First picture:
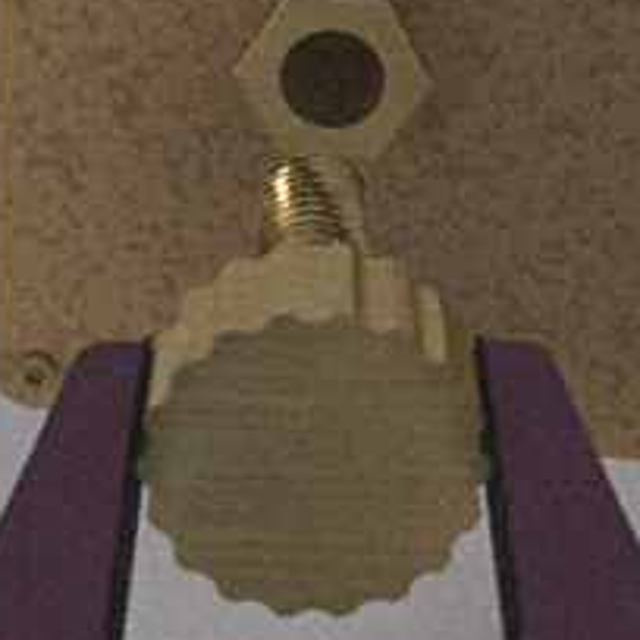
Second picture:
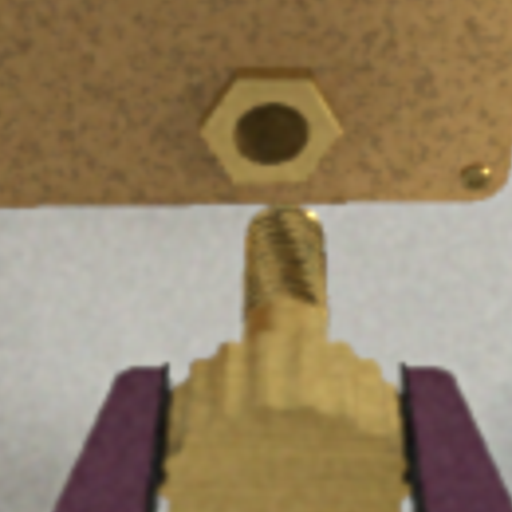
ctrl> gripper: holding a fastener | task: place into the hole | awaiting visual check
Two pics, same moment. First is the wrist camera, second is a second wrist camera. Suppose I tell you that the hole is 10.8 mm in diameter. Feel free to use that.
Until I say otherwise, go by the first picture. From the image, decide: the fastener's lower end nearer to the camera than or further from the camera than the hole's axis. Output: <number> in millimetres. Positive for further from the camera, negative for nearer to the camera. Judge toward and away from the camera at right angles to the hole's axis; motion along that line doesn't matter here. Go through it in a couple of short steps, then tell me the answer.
The first picture: tip at (313, 199), hole at (332, 79)
The second picture: tip at (284, 232), hole at (271, 134)
Let g be the gap along the axis, d the offset away from the first picture's camera, and s the offset to the right in the first picture
s ≈ -0.1 mm
In the first picture it looks 10.5 mm out along the axis: 0.42 g + 0.91 d = 10.5
In the second picture it looks 12.0 mm out along the axis: 0.6 g - 0.78 d - 0.17 s = 12.0
Solving: g = 21.9 mm, d = 1.5 mm
Final answer: 1.5

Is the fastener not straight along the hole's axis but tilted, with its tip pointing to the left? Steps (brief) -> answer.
Tip at (313, 199)
30 mm back along its center line: (313, 406)
If it were straight, that would be at (283, 404)
The difference has a component of 30.7 px to the right
At about 14.0 px/mm, that's 30.7 / 14.0 = 2.2 mm
Its tail end leans asin(2.2 / 30) = 4° that way, so its tip points to the left
Final answer: yes
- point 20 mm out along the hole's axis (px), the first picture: (318, 173)
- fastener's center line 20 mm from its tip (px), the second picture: (284, 357)
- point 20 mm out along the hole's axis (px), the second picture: (281, 231)
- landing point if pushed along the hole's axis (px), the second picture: (273, 125)
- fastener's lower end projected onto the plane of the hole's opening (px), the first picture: (329, 93)

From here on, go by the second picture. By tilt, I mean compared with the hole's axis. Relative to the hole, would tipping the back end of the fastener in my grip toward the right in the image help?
Yes

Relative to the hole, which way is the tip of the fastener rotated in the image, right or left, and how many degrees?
Right, 4 degrees
